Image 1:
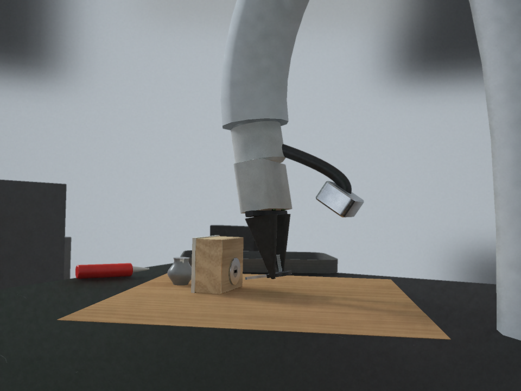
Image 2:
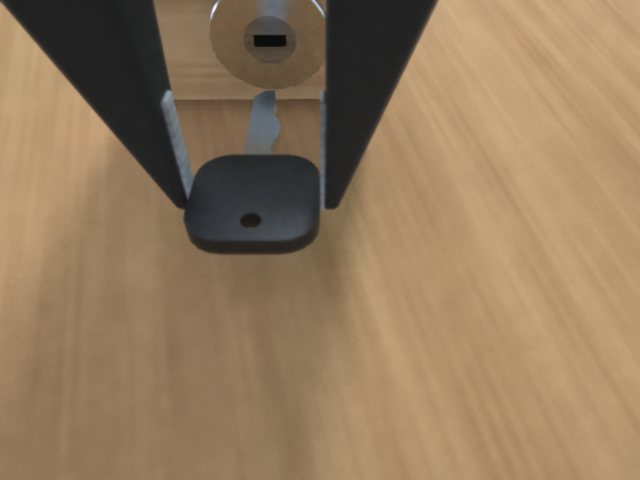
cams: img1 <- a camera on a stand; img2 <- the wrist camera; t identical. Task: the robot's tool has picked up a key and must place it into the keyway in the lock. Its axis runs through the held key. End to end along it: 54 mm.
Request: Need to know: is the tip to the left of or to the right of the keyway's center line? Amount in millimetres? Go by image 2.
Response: right, 1 mm
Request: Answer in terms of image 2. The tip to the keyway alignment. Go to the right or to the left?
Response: left
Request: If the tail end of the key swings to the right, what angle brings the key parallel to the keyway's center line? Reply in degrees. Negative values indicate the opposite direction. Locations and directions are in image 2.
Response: 2
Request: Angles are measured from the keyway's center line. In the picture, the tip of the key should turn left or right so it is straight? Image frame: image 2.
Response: left
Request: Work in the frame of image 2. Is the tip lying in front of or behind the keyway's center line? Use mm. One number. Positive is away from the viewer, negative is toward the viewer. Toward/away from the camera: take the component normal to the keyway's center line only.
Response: 7
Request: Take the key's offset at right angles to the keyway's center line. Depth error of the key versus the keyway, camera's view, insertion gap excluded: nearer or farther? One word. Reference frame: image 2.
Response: farther
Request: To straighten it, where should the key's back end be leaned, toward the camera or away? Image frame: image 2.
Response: It should be leaned away from the camera.
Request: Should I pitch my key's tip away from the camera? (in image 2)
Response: No.
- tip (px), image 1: [245, 278]
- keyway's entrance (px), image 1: [235, 271]
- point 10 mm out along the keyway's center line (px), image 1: [243, 271]
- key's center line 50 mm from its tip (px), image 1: [286, 273]
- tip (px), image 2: [270, 95]
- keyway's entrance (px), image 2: [270, 40]
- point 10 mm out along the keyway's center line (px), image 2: [267, 64]
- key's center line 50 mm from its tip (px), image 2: [250, 233]
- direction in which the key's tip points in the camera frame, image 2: [0.00, -0.73, 0.69]
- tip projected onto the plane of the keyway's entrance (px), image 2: [273, 64]
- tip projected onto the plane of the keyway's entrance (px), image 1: [235, 277]
